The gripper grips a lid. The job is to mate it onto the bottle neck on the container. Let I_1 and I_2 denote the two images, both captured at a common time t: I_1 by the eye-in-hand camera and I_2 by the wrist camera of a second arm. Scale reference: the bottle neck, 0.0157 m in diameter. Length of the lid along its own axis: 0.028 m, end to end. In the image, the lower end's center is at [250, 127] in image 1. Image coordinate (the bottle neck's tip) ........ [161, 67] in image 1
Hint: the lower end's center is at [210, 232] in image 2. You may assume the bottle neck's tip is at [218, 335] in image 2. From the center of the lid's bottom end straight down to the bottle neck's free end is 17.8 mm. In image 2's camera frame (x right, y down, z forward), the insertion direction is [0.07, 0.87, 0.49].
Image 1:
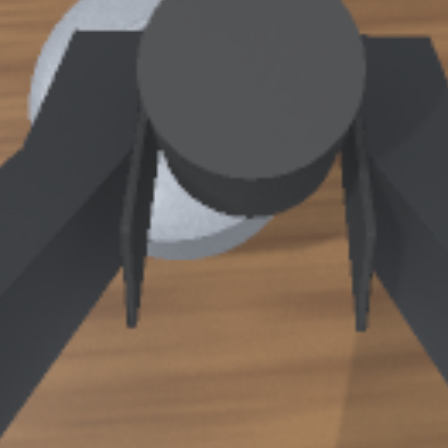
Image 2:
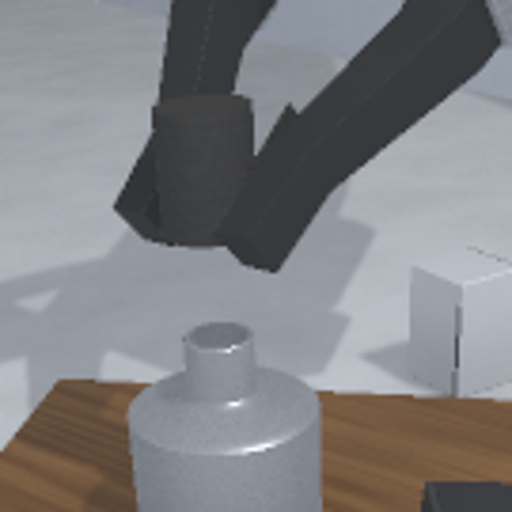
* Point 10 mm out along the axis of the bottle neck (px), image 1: [156, 47]
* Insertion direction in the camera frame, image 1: [0.01, 0.32, 0.95]
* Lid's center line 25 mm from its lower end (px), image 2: [202, 119]
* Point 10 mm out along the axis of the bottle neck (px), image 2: [215, 292]
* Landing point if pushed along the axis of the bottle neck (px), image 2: [215, 306]
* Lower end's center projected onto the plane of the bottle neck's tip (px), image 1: [249, 154]
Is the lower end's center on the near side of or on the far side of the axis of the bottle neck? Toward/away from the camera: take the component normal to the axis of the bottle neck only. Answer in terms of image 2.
Far side
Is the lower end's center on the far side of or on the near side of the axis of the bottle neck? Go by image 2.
Far side
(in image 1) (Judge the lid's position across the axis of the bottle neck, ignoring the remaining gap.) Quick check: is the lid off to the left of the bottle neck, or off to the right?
It's off to the right.
